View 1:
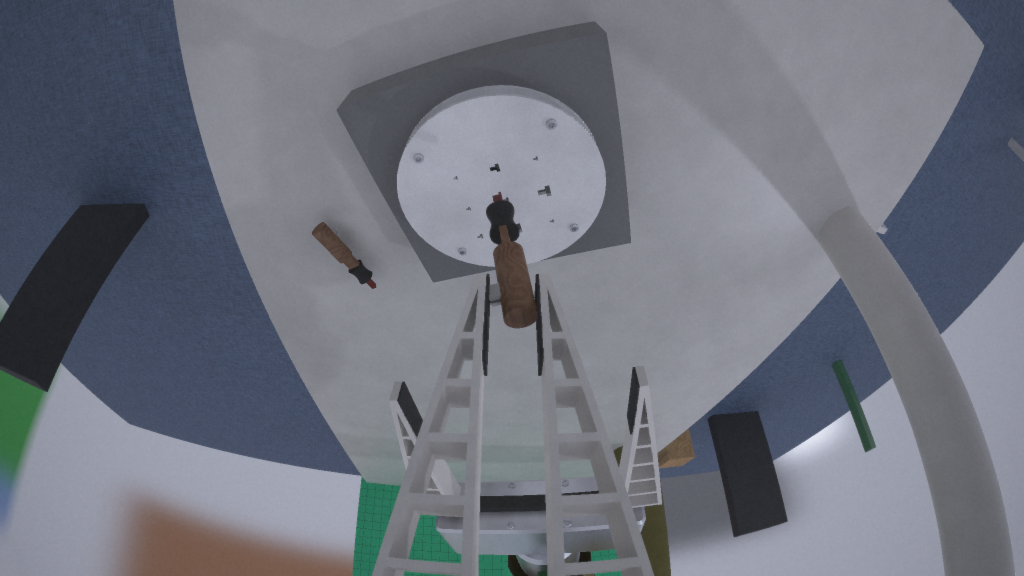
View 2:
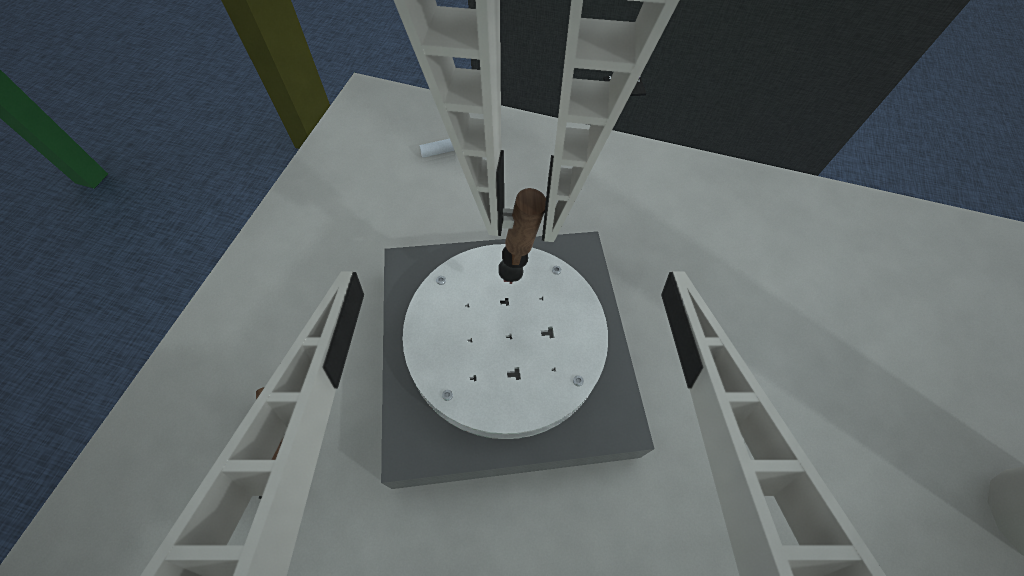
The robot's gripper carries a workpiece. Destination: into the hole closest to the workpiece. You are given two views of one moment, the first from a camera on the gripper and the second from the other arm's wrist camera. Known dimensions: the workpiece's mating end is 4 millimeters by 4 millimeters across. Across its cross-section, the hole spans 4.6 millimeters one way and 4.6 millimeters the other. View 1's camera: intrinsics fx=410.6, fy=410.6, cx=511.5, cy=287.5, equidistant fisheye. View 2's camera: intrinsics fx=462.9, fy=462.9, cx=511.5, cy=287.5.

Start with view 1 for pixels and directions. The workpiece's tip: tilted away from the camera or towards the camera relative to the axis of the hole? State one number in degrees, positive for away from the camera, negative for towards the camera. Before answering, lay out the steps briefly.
If it were straight, the workpiece would be seen about 36° from end-on
It's seen about 39° from end-on
Its rear end leans 39 - 36 = 3° away from the camera, so its tip points towards the camera
Answer: -3
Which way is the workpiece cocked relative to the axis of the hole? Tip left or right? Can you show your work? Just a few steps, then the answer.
Tip at [497, 196]
50 mm back along its center line: [514, 284]
If it were straight, that would be at [497, 281]
The difference has a component of 17.1 px right
At about 2.88 px/mm, that's 17.1 / 2.88 = 5.9 mm
Its rear end leans asin(5.9 / 50) = 7° that way, so its tip points left
Answer: Left
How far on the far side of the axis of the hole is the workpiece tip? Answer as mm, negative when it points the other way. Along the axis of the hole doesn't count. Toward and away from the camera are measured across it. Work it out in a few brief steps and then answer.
View 1: tip at [497, 196], hole at [494, 168]
View 2: tip at [507, 280], hole at [504, 302]
Let g be the gap along the axis, d the offset away from view 1's camera, and s the offset to the right in view 1
s ≈ 1.2 mm
In view 1 it looks 12.0 mm out along the axis: 0.53 g + 0.85 d = 12.0
In view 2 it looks 10.6 mm out along the axis: 0.46 g - 0.88 d - 0.12 s = 10.6
Solving: g = 23.0 mm, d = -0.2 mm
Answer: -0.2
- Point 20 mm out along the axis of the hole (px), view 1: [494, 192]
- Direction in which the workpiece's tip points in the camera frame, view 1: [-0.15, -0.77, 0.62]
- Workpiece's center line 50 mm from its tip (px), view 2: [524, 223]
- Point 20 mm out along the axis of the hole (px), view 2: [505, 283]
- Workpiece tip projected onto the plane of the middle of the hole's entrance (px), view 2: [506, 302]
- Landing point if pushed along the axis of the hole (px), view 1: [497, 168]
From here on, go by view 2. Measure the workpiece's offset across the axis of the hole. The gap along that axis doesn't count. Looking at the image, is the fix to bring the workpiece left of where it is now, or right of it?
The fix is to bring it left.
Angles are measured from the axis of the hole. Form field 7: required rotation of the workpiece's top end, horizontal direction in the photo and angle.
Left, 6°
